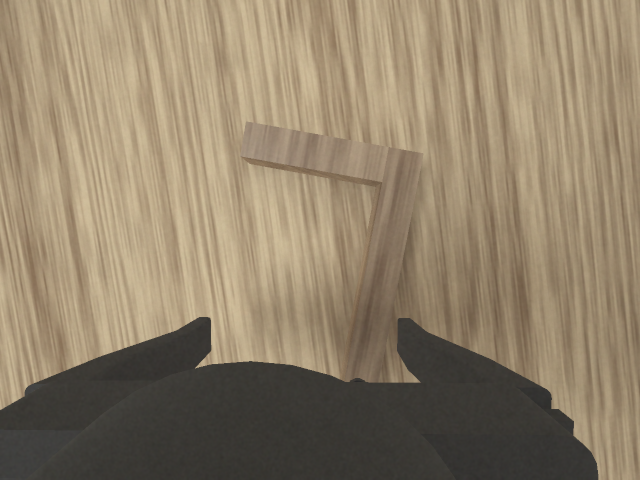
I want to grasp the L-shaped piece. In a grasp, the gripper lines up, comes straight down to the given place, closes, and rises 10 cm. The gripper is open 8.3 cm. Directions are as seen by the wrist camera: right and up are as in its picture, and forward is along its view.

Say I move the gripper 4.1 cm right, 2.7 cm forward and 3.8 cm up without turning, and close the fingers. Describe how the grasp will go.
It's held firmly, and lifts cleanly.
